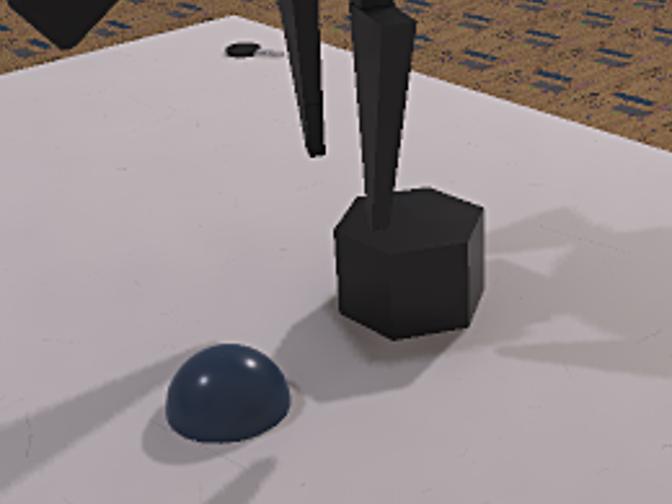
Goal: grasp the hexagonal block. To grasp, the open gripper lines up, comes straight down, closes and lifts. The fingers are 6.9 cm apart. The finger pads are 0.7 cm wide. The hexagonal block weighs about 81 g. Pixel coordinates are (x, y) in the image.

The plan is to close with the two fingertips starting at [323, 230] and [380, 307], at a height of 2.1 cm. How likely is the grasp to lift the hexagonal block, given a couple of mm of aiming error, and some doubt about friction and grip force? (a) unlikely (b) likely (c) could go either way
a
